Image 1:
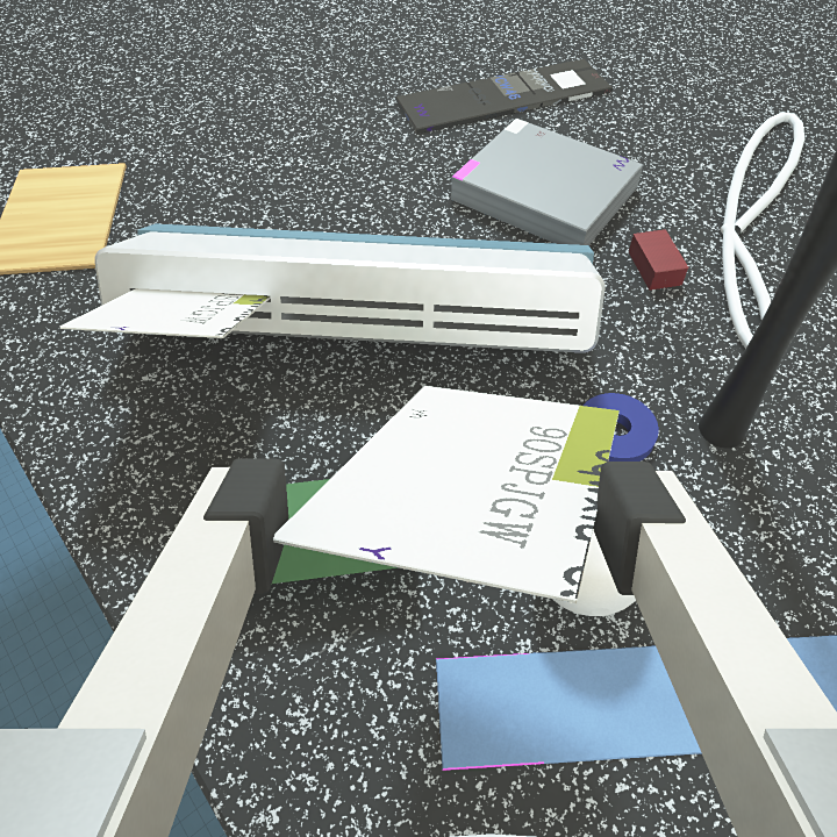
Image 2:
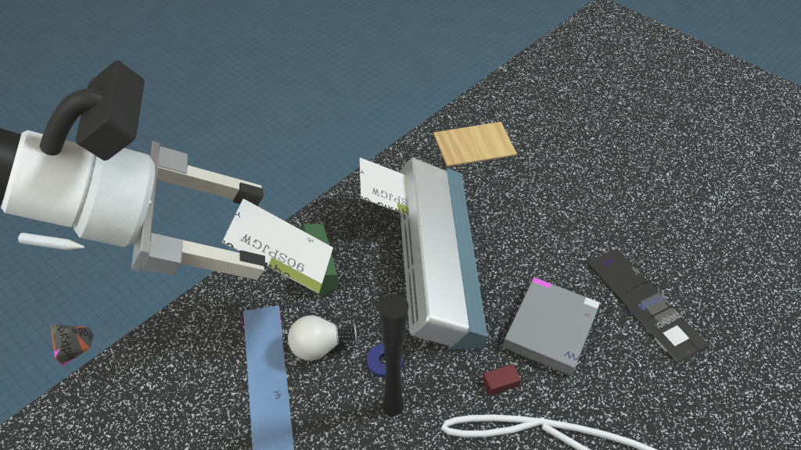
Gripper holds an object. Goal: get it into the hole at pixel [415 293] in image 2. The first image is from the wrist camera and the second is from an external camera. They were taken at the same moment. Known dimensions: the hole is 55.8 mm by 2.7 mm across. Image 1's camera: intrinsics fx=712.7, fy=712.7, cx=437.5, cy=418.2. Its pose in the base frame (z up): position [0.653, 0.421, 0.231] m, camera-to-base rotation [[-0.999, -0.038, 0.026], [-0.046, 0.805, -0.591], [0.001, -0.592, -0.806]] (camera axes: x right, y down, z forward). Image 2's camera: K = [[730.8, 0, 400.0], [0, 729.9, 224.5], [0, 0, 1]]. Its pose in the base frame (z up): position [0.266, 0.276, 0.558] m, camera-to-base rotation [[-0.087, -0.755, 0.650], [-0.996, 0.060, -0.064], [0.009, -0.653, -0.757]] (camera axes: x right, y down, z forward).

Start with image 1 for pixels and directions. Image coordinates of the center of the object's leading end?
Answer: (518, 399)
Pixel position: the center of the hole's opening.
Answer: (506, 311)
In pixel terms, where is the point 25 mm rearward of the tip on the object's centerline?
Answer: (497, 433)
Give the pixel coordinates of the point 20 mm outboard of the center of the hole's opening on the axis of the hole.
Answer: (507, 326)
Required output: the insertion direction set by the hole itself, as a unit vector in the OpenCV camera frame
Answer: [0.06, -0.39, 0.92]
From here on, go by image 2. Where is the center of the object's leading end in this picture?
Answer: (326, 269)
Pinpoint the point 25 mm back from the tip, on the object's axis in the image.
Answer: (299, 255)
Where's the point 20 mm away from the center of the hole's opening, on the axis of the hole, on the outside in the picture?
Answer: (395, 287)
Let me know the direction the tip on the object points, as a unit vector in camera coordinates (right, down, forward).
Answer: [0.84, 0.48, 0.26]
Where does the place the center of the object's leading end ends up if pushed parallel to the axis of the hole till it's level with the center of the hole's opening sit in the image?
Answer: (414, 296)
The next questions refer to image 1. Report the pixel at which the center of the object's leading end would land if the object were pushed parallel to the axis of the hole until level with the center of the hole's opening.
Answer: (509, 317)
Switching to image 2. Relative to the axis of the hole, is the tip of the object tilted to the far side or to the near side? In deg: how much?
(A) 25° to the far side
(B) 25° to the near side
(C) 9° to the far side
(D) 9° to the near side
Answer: D
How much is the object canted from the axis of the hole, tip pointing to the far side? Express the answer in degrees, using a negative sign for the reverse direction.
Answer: -9
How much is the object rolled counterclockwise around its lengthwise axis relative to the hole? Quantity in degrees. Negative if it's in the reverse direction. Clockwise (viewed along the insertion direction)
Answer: 1
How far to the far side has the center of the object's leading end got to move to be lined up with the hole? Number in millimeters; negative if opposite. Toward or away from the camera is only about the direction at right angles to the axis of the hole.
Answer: -0.7
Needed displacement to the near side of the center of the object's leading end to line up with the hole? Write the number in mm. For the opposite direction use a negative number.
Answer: 0.7
